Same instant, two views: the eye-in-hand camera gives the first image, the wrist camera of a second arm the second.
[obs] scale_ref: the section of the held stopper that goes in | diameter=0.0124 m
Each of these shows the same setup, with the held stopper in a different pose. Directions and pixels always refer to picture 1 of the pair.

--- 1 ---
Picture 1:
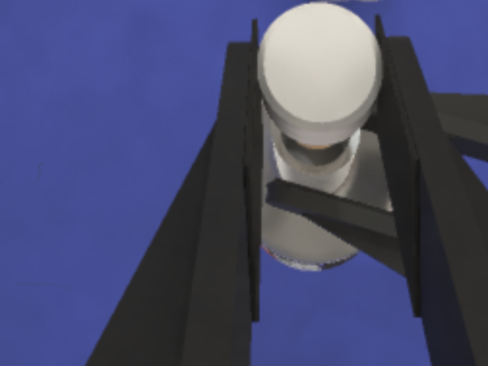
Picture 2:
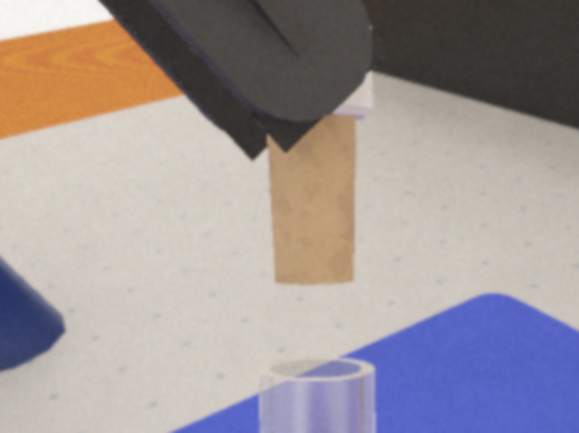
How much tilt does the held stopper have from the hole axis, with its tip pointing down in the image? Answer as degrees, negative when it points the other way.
0

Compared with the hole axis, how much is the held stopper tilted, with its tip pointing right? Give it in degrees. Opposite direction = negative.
0

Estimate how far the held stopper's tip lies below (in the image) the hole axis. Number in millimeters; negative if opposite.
0.0

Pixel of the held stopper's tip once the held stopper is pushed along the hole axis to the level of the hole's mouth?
(315, 127)

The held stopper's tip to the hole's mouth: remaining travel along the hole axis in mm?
12.7 mm

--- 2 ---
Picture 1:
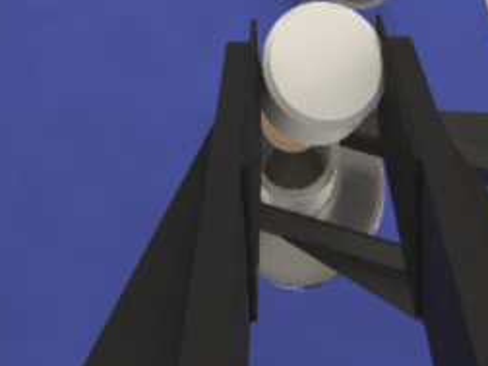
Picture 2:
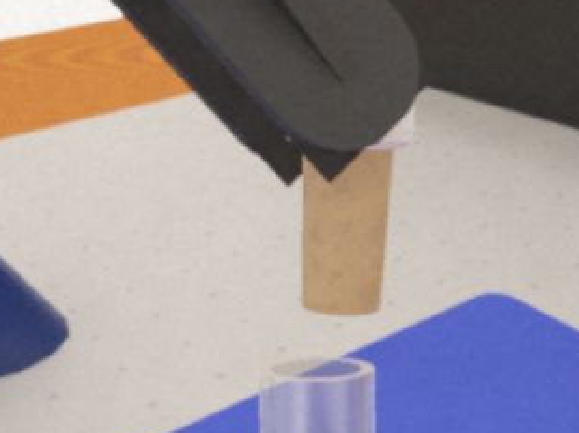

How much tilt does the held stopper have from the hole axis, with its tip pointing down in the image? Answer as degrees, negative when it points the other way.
+1

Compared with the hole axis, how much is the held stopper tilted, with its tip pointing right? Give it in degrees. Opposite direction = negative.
-8

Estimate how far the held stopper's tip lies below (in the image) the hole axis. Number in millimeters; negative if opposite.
-3.9

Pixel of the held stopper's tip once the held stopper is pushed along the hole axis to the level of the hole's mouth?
(293, 126)

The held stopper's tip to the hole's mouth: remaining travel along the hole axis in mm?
8.9 mm

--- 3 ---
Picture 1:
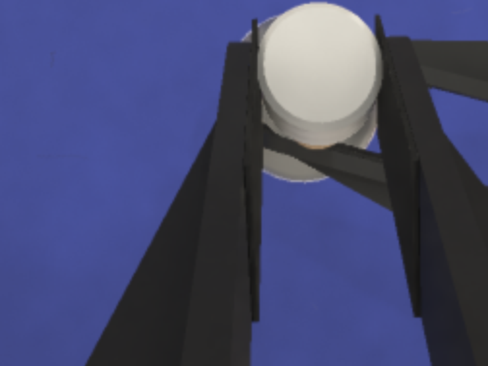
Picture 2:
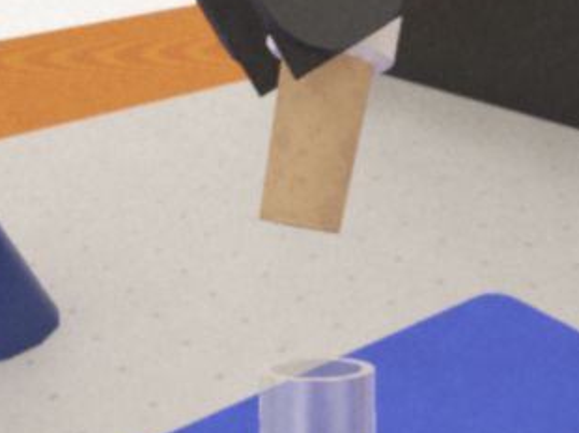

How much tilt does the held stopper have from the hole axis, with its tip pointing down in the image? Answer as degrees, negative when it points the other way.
+12

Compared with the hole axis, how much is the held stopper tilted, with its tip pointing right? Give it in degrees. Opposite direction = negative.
0

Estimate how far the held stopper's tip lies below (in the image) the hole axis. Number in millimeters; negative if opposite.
+3.0

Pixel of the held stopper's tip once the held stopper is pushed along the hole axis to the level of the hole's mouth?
(315, 111)

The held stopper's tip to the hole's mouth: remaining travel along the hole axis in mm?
20.7 mm

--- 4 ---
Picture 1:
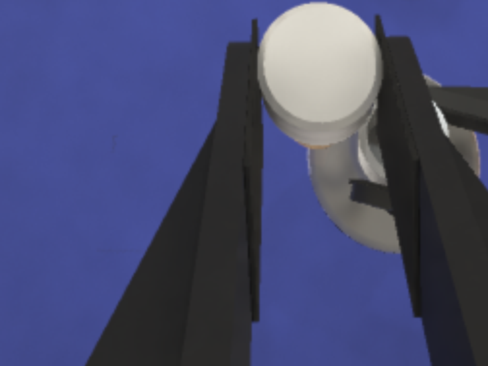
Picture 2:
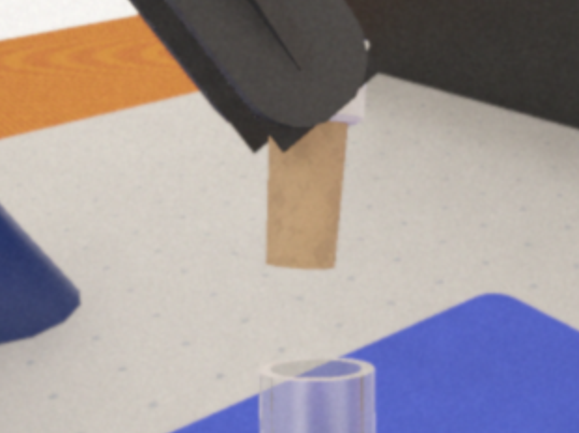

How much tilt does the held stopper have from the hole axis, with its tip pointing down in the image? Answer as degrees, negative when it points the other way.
+4

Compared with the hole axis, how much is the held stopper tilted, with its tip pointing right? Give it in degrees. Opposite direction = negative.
-3

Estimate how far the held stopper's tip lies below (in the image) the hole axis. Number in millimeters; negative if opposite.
-2.2

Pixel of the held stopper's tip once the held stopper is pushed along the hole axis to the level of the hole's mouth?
(319, 122)

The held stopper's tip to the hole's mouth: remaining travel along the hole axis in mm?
13.9 mm
